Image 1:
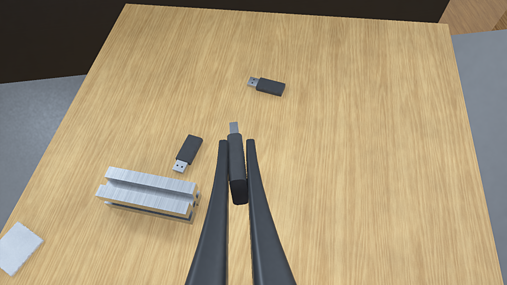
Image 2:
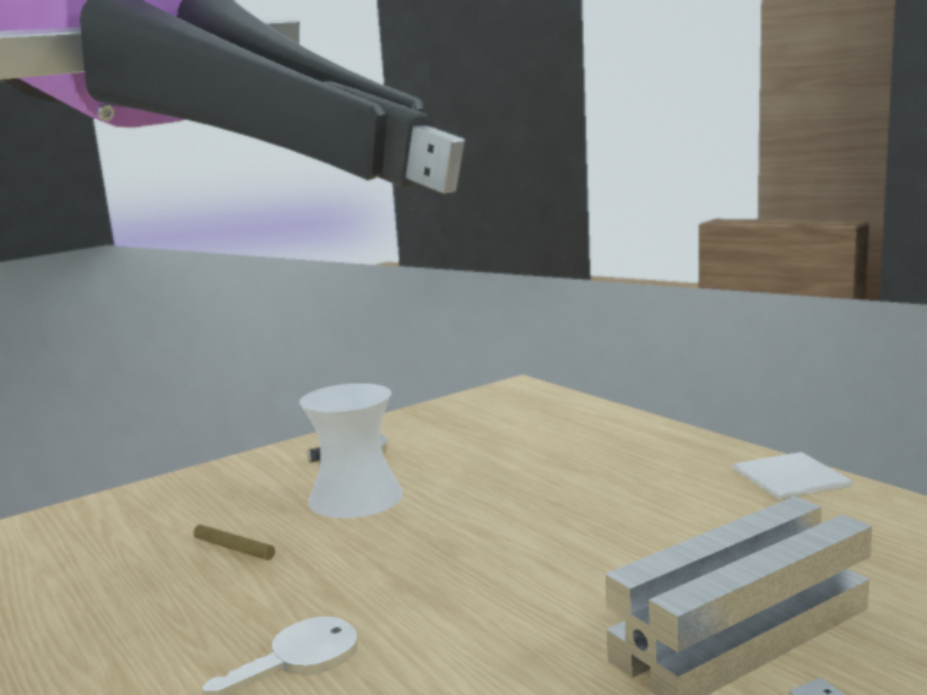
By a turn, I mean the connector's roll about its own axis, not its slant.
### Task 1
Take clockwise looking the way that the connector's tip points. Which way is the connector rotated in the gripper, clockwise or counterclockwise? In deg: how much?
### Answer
Counterclockwise, 4.8°
